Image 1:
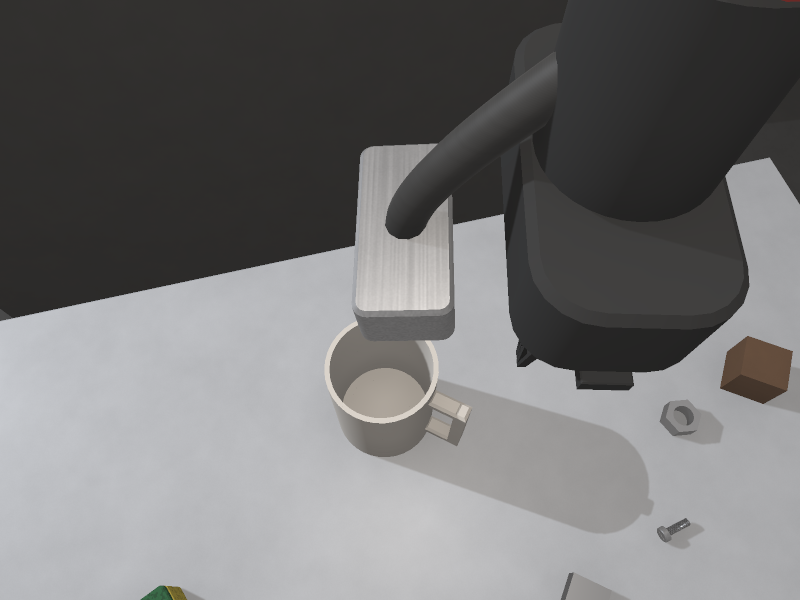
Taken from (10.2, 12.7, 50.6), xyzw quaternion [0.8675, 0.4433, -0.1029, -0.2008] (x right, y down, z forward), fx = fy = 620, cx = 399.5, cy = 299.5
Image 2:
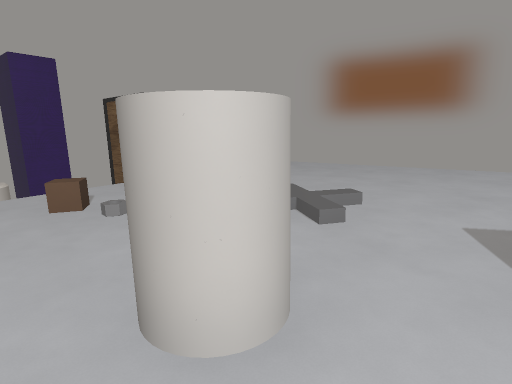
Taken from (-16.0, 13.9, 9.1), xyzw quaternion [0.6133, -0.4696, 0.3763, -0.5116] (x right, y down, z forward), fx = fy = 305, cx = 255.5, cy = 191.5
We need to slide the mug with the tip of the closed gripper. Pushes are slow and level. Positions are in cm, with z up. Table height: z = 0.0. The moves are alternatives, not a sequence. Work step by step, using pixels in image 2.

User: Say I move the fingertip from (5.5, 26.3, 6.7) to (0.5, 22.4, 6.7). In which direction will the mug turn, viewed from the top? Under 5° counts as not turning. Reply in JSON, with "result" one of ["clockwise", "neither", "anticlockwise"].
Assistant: Center of mass: (211, 219)
Path: (181, 162) to (196, 172)
Looking along the push, its line passes 0.1 cm right of the center of mass.
That leaves almost no lever to turn it.
Answer: {"result": "neither"}

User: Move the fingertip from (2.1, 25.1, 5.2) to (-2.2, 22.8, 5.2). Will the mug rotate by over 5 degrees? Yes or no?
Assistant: Center of mass: (211, 219)
Path: (173, 191) to (168, 207)
Looking along the push, its line passes 2.2 cm right of the center of mass.
Pushing on the right turns it counterclockwise.
Answer: Yes

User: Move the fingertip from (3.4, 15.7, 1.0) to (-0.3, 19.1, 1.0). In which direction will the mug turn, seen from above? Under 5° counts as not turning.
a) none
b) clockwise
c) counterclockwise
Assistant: Center of mass: (211, 219)
Path: (312, 253) to (247, 272)
The line of the push goes through the center of mass.
That leaves almost no lever to turn it.
Answer: a

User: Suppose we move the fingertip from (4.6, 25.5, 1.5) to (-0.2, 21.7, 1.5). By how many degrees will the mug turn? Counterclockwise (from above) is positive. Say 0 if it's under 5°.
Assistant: Center of mass: (211, 219)
Path: (189, 231) to (206, 260)
The line of the push goes through the center of mass.
That leaves almost no lever to turn it.
Answer: 0
